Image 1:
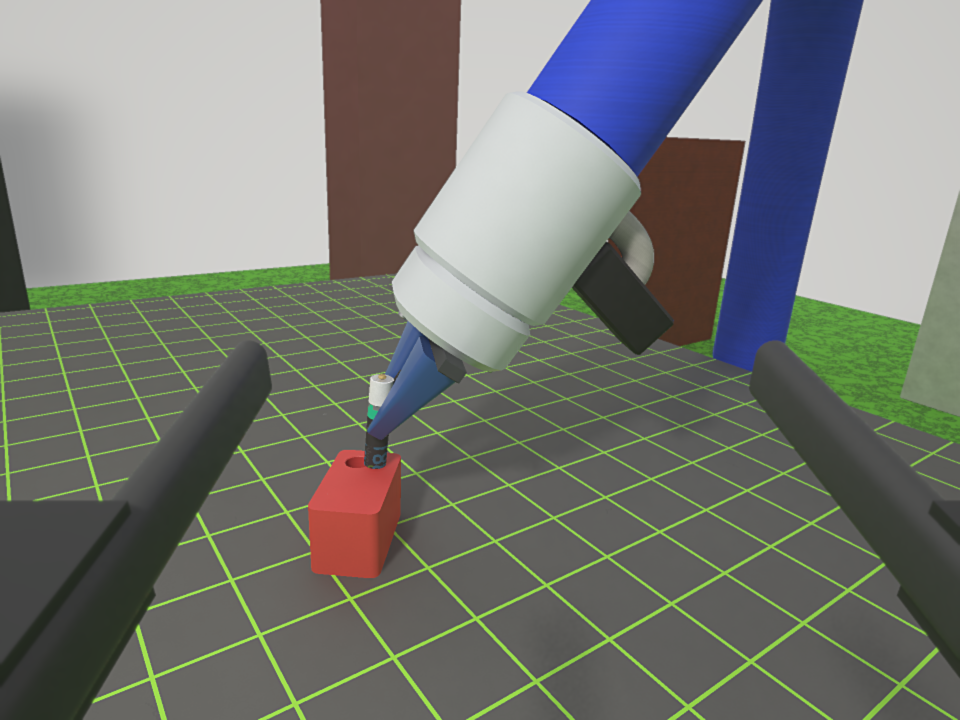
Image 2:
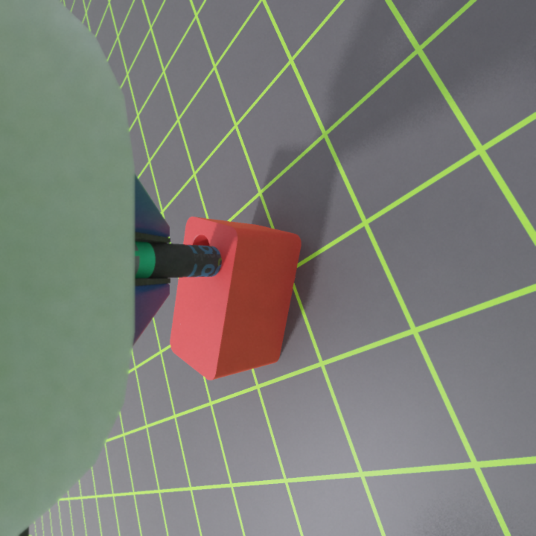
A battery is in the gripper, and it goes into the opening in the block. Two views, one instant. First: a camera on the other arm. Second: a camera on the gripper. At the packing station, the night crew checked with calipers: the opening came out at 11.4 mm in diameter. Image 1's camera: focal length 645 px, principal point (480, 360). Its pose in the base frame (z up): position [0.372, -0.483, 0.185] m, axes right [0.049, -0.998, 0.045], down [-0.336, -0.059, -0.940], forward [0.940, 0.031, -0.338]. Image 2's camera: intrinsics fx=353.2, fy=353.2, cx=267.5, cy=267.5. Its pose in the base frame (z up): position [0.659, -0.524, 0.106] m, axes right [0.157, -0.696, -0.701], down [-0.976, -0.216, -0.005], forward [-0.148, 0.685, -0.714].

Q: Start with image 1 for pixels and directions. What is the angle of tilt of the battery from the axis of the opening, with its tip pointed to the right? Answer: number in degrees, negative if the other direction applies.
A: -5
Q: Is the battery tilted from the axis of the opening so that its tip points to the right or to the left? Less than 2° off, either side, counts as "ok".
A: Left
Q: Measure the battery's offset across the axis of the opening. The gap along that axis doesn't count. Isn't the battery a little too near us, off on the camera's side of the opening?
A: Yes
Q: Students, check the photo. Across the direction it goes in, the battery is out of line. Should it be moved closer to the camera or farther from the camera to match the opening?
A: Farther
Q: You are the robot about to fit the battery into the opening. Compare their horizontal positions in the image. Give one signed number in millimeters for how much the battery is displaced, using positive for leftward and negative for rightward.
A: -8.1 mm
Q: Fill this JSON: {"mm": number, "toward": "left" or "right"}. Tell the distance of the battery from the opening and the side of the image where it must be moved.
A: {"mm": 8.1, "toward": "left"}
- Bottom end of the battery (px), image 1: (374, 464)
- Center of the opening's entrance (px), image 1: (357, 461)
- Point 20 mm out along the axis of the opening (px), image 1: (356, 423)
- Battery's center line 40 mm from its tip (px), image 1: (381, 386)
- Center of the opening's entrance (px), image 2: (199, 250)
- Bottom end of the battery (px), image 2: (212, 261)
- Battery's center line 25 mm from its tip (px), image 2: (146, 260)
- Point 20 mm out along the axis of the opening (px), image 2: (147, 248)
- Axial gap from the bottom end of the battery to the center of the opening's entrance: 0.5 mm
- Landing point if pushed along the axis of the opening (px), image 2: (213, 261)
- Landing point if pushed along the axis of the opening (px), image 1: (374, 465)
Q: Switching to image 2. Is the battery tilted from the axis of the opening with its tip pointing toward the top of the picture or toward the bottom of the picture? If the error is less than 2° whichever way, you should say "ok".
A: ok
